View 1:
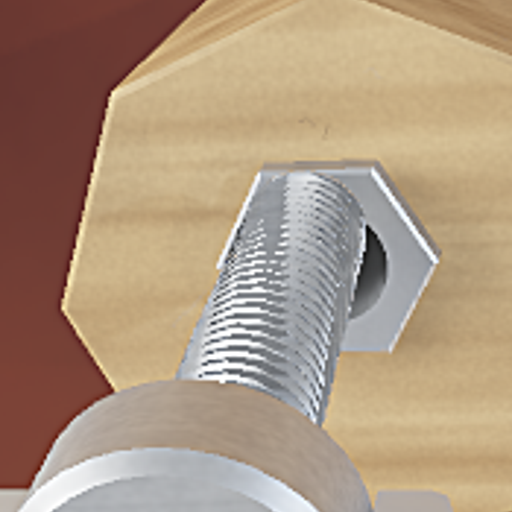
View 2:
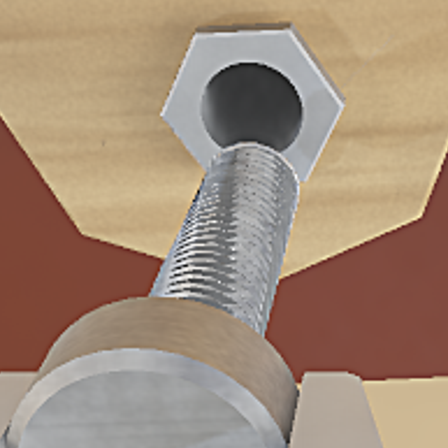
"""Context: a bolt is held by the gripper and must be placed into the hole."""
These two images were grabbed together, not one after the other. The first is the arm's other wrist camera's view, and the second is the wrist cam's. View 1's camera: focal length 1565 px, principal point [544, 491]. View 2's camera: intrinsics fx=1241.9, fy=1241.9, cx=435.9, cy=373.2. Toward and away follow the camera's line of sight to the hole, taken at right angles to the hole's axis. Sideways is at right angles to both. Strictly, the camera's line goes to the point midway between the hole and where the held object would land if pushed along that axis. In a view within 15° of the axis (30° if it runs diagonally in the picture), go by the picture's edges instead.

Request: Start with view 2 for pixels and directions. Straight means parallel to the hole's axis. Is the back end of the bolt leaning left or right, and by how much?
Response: Left, 2.5°

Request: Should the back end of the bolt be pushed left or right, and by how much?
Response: Right, 2.5°

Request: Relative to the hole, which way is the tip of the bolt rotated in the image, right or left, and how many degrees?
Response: Right, 2.5 degrees

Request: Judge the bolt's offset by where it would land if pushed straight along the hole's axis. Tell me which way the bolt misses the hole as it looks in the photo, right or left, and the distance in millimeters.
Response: Right, 2.3 millimeters

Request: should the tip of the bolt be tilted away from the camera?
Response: no

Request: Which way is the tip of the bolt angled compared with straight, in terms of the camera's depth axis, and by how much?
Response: Away from the camera, 1.9°

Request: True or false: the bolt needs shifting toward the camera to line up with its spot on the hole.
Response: True

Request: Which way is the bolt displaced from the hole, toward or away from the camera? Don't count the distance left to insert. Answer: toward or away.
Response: away
